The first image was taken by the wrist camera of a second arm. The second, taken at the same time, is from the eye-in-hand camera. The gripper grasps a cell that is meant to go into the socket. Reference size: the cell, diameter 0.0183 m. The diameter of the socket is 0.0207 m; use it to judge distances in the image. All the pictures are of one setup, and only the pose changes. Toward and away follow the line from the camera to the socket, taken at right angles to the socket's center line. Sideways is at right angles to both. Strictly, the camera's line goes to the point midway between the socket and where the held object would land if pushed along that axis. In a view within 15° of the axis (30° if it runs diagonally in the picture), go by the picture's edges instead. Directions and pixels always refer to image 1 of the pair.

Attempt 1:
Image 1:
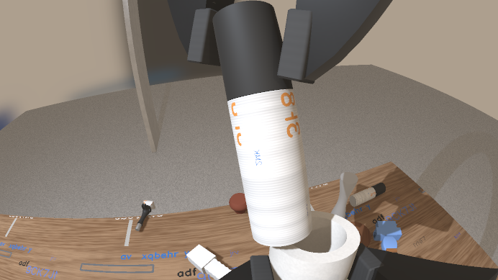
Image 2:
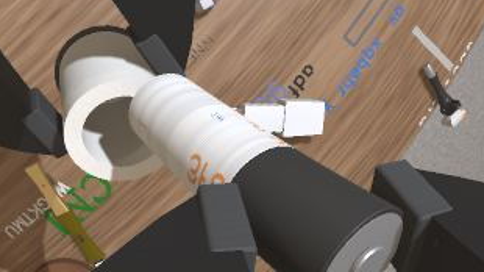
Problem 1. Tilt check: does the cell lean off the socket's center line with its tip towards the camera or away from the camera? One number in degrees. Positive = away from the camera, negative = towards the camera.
-3

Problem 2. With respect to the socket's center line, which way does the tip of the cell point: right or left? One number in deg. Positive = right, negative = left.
12

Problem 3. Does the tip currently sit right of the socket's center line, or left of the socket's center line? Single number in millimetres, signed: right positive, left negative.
-10.8

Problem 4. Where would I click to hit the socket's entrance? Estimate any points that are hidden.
[316, 232]

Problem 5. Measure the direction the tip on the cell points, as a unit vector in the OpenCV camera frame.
[0.18, 0.98, 0.01]

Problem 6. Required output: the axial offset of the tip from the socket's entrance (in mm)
3.2 mm

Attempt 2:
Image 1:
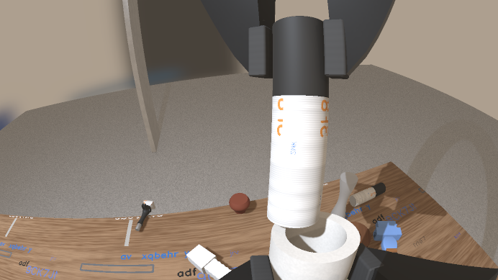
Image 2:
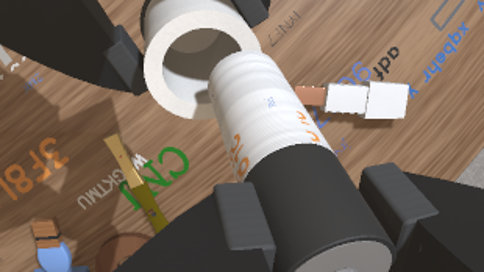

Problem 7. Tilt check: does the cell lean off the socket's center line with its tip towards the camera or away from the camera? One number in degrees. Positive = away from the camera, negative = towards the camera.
-5

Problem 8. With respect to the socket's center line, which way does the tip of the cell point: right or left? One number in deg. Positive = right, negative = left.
1

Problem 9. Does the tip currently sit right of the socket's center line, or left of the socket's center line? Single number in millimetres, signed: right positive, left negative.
-8.9

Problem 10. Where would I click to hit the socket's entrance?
[316, 232]

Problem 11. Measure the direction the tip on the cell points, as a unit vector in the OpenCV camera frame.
[-0.02, 1.00, 0.04]

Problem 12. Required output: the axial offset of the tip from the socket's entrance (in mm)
1.8 mm
